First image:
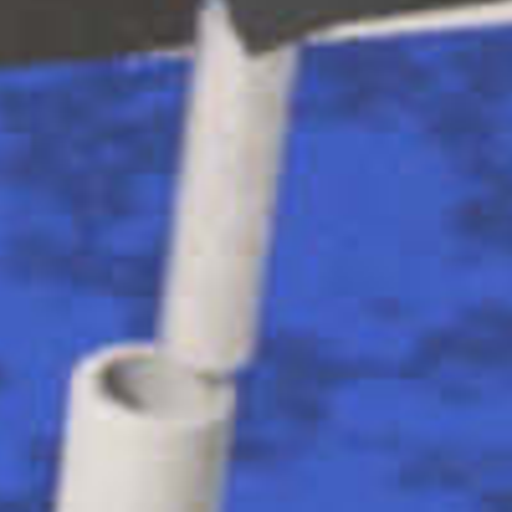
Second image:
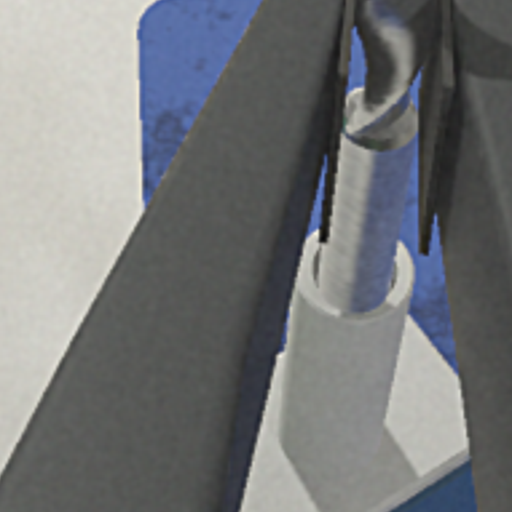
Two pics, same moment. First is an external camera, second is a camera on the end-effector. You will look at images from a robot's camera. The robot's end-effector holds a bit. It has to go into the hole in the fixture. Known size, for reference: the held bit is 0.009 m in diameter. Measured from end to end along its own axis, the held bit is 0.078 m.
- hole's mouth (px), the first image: [154, 383]
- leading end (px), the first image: [203, 354]
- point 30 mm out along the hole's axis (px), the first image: [191, 91]
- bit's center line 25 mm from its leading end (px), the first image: [236, 112]
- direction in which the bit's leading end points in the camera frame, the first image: [-0.07, 0.79, 0.60]
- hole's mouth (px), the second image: [354, 269]
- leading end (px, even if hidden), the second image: [353, 285]
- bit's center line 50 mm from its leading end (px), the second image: [392, 21]
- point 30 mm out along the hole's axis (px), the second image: [377, 125]
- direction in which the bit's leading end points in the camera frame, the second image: [-0.08, 0.68, 0.72]
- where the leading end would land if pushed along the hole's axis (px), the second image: [351, 298]
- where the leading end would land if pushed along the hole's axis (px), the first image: [199, 383]

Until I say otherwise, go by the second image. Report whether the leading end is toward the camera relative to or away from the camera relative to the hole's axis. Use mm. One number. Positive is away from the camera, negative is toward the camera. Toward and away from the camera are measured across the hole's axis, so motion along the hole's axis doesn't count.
-4.3

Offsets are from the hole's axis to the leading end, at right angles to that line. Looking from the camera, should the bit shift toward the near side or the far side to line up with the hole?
Far side
